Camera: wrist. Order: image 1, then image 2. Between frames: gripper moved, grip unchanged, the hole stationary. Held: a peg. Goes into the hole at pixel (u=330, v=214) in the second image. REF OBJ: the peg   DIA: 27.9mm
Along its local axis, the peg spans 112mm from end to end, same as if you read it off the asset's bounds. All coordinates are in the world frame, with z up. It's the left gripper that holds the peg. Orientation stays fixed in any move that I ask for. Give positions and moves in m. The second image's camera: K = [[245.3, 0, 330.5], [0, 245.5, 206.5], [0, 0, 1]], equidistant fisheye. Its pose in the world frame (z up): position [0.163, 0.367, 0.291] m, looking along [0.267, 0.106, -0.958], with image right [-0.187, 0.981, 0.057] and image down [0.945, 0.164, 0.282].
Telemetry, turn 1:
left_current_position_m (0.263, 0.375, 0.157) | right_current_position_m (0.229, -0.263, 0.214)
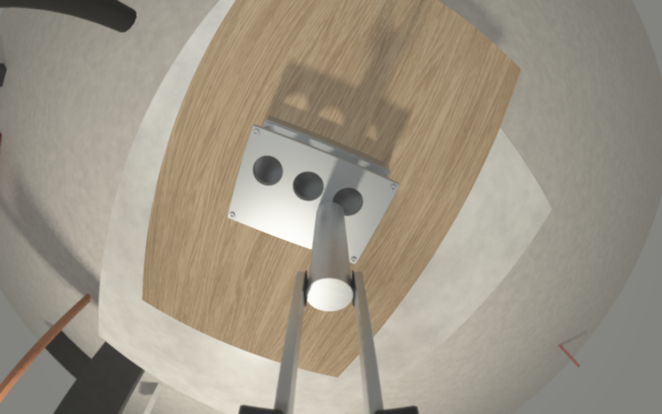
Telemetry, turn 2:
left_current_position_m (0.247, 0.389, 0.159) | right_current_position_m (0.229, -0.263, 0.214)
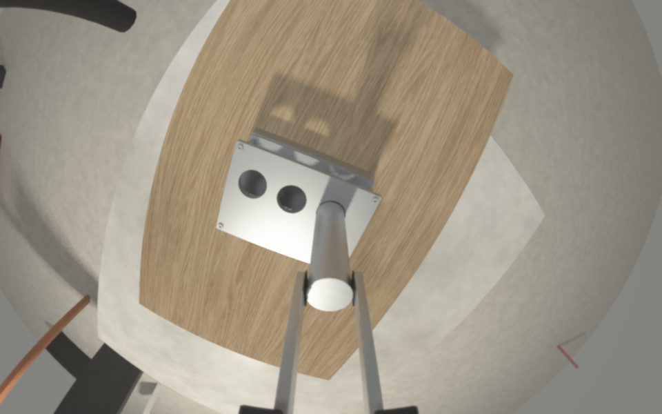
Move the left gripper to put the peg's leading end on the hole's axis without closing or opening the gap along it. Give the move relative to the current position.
(0.000, 0.001, 0.000)

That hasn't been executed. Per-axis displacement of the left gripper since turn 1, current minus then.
(-0.016, 0.014, 0.002)
